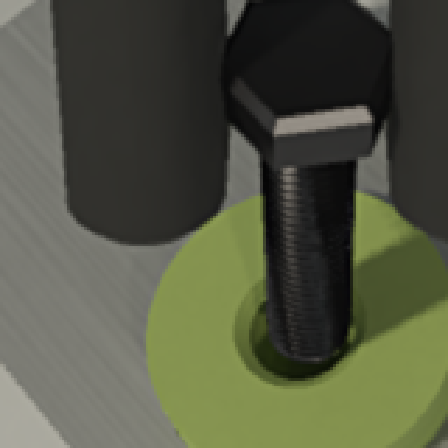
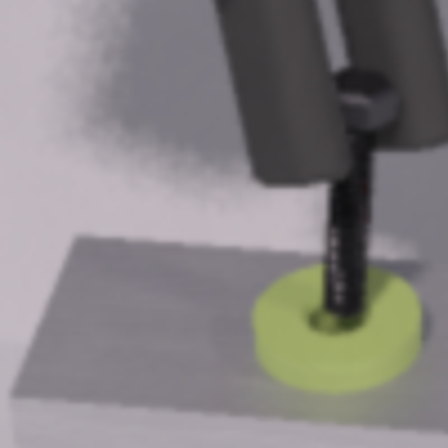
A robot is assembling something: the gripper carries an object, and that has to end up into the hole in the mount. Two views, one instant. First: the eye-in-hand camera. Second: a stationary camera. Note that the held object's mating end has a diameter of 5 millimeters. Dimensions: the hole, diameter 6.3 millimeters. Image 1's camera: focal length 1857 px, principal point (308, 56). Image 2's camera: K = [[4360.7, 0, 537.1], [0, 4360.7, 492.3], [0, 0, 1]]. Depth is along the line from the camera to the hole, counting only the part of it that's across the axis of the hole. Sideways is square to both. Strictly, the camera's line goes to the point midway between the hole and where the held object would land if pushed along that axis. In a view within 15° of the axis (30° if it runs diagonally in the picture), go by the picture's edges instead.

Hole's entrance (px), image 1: (299, 325)
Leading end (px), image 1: (308, 325)
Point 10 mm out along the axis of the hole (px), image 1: (265, 248)
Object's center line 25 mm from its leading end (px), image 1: (308, 82)
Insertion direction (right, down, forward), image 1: [0.18, 0.53, 0.83]
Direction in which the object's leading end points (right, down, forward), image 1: [0.00, 0.57, 0.82]
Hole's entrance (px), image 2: (336, 313)
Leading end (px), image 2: (342, 308)
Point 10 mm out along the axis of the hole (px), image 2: (331, 240)
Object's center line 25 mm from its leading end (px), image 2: (356, 103)
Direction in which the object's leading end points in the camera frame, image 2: [-0.08, 0.85, 0.52]
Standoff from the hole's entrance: 0.6 mm
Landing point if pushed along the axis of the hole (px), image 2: (343, 312)
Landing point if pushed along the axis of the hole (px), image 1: (310, 329)
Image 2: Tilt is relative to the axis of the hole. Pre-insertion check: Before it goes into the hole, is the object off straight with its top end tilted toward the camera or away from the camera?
Its top end is tilted 8° away from the camera.
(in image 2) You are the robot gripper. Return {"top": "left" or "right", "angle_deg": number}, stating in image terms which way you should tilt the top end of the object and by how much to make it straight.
{"top": "left", "angle_deg": 7}
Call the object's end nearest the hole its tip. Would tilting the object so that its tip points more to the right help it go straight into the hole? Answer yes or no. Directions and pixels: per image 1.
yes
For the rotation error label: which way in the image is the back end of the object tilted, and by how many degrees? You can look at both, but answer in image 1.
Right, 10°
